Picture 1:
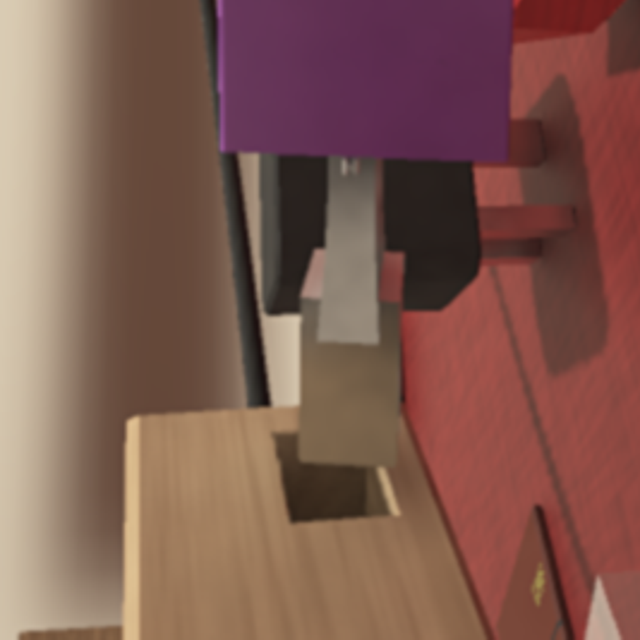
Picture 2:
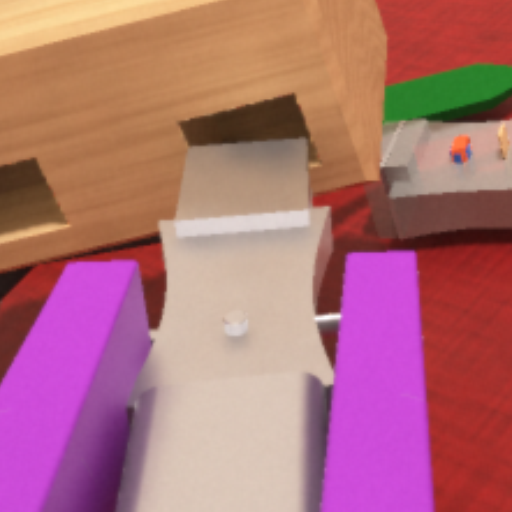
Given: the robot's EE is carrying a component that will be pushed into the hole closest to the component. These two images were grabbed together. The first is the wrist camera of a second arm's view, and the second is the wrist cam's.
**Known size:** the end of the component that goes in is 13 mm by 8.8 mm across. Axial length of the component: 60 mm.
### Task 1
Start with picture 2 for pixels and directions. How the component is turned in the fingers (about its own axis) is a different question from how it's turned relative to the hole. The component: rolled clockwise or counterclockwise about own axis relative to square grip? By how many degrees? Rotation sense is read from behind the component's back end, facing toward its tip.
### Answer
0 degrees
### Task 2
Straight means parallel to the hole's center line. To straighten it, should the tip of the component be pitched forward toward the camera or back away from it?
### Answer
The tip should be pitched forward toward the camera.
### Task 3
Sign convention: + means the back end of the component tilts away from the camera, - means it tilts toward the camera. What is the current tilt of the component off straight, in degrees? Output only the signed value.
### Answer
-3
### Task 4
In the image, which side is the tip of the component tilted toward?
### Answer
Left
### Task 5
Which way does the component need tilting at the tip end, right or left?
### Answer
Right
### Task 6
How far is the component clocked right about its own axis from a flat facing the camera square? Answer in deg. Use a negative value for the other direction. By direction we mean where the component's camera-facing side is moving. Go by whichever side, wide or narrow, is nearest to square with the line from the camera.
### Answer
-9
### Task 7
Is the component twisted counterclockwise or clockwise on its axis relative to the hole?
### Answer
clockwise
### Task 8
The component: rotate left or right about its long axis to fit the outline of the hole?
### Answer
left
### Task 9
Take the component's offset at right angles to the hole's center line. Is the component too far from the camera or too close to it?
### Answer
Too far from the camera, by 1.5 mm.
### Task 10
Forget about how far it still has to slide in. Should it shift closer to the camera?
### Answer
Yes
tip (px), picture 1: (352, 432)
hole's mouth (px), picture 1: (332, 470)
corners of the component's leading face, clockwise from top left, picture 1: (314, 400), (398, 404), (394, 467), (301, 462)
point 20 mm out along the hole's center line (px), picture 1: (337, 271)
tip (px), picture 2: (251, 174)
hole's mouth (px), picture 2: (249, 143)
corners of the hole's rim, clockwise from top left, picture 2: (177, 123), (293, 94), (319, 163), (207, 191)
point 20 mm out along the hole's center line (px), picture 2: (222, 246)
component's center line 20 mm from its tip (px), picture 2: (243, 280)
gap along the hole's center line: 3.8 mm
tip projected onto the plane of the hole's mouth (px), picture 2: (256, 156)
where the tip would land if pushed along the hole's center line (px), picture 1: (351, 468)
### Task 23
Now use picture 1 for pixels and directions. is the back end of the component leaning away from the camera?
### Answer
yes
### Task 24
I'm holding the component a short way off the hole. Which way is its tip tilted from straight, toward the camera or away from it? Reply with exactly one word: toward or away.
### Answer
toward
